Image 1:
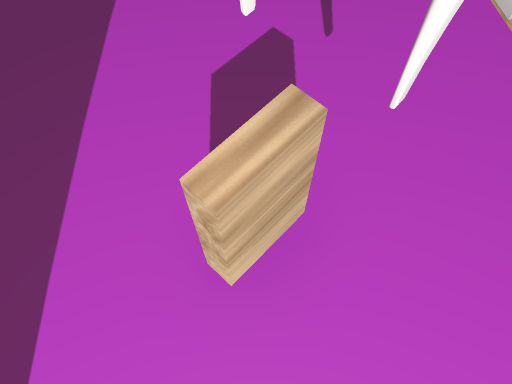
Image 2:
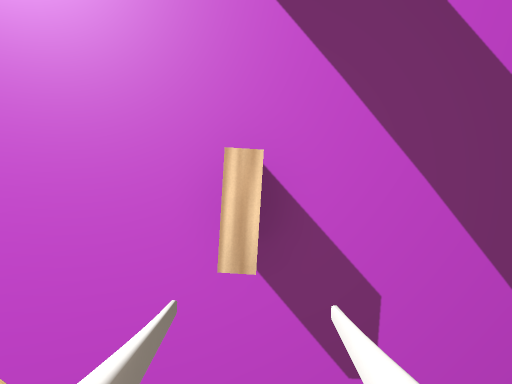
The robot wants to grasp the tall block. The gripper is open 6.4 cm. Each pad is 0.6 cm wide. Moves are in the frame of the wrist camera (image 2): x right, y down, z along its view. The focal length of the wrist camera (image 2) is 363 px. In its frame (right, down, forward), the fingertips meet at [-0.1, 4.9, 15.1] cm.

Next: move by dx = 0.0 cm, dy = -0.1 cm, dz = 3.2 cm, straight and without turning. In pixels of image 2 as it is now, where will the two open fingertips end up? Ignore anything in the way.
[190, 284] and [317, 288]

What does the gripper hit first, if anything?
Nothing

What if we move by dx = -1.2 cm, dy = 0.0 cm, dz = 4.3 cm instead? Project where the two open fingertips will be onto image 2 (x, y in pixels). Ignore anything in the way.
[172, 281] and [292, 285]

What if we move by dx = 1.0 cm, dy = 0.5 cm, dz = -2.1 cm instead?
[191, 338] and [370, 344]

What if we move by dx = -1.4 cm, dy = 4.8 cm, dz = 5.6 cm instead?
[174, 360] and [286, 363]

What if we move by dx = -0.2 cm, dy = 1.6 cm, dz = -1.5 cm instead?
[162, 362] and [332, 368]

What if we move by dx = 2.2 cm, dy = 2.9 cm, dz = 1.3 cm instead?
[231, 363] and [373, 367]

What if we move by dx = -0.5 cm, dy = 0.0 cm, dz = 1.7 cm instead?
[173, 295] and [312, 299]

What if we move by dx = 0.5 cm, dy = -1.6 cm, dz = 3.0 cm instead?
[199, 255] and [327, 259]
